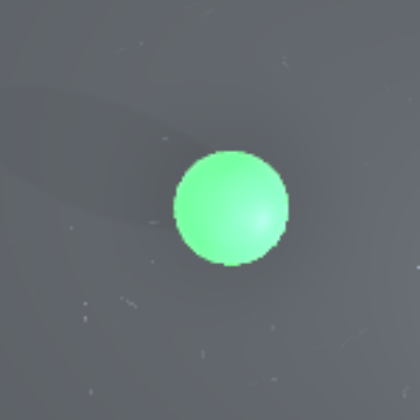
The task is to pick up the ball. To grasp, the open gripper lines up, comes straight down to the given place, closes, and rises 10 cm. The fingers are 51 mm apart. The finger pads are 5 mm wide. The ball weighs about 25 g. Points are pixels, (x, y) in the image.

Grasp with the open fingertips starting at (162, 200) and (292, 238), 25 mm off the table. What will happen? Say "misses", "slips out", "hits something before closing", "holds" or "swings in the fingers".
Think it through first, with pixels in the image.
Way in: clear.
The fingers overlap it by 18 mm from their tips.
Width at the pads: 41 mm
Once gripped, the pads press on it about 15° from head-on.
Weight: about 25 g
Center of mass: (231, 208), 4 mm horizontally from the middle of where it's gripped
The pads can hold that.
Answer: holds
